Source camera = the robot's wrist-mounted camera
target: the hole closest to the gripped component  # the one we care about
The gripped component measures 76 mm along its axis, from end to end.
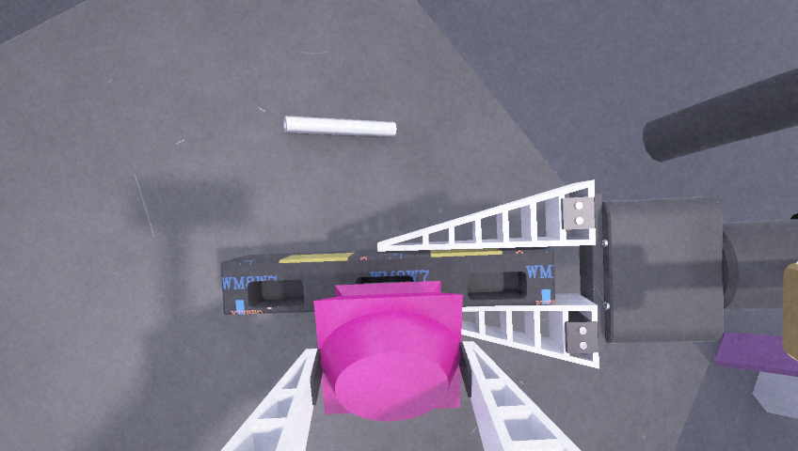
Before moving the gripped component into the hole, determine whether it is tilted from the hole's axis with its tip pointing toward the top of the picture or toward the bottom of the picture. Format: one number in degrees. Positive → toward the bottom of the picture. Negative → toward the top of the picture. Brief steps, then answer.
Tip at [388, 293]
50 mm back along its center line: [390, 346]
If it were straight, that would be at [378, 318]
The difference has a component of 29.7 px toward the bottom of the picture
At about 2.33 px/mm, that's 29.7 / 2.33 = 12.7 mm
Its tail end leans asin(12.7 / 50) = 15° that way, so its tip points toward the top of the picture
Answer: -15

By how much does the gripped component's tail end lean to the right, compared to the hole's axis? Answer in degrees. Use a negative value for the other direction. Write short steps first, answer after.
Tip at [388, 293]
50 mm back along its center line: [390, 346]
If it were straight, that would be at [378, 318]
The difference has a component of 11.5 px to the right
At about 2.36 px/mm, that's 11.5 / 2.36 = 4.9 mm
Its tail end leans asin(4.9 / 50) = 6° that way, so its tip points to the left
Answer: 6

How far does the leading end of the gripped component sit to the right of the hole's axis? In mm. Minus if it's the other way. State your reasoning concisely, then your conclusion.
Tip at [388, 293], hole at [384, 289]
Gap along the axis ≈ 4.0 mm
Pushed straight in, it lands at [388, 291]
Its miss has a component of 4.4 px to the right
Scale that way ≈ 1.81 px/mm
Offset = 4.4 / 1.81 = 2.4 mm
Answer: 2.4

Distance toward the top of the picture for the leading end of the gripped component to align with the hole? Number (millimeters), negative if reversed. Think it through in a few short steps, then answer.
Tip at [388, 293], hole at [384, 289]
Gap along the axis ≈ 4.0 mm
Pushed straight in, it lands at [388, 291]
Its miss has a component of 1.9 px toward the bottom of the picture
Scale that way ≈ 1.8 px/mm
Offset = 1.9 / 1.8 = 1.1 mm
Answer: 1.1

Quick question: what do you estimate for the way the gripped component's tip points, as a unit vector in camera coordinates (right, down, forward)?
[-0.04, -0.30, 0.95]

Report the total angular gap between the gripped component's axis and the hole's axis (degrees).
16
